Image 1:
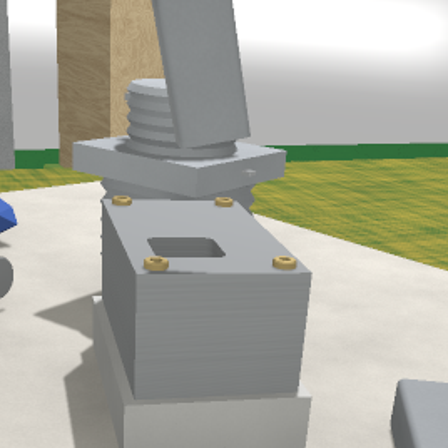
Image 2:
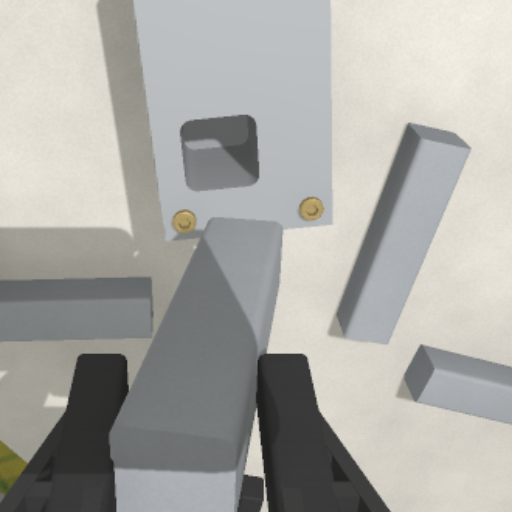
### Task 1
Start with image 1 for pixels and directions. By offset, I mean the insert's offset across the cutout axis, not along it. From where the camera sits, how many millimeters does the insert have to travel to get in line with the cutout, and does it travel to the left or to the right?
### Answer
5 mm, to the left
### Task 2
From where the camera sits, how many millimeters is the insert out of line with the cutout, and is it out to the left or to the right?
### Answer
5 mm, to the right
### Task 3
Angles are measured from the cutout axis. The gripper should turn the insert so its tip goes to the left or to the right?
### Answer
So the tip goes to the left.
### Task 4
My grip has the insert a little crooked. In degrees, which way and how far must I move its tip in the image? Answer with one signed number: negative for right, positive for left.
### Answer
13°
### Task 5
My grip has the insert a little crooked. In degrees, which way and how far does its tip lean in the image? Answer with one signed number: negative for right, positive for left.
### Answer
-13°
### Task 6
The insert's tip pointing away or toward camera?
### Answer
toward
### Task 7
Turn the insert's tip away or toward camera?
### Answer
away
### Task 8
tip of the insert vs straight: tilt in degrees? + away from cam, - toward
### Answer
-2°
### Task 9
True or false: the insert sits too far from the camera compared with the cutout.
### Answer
False
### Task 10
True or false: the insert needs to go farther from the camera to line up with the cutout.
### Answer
True
